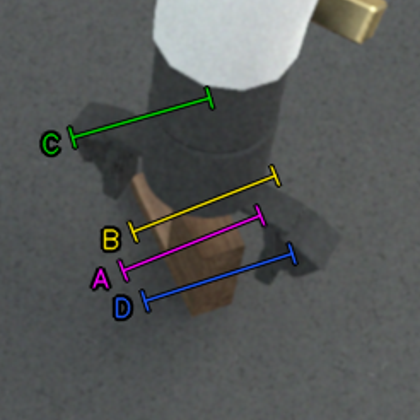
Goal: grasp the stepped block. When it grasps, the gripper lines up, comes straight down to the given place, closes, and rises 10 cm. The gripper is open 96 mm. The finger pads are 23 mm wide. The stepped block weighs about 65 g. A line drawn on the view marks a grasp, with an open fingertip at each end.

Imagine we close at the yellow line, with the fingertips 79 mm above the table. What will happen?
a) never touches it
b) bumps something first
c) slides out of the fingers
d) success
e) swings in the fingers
a
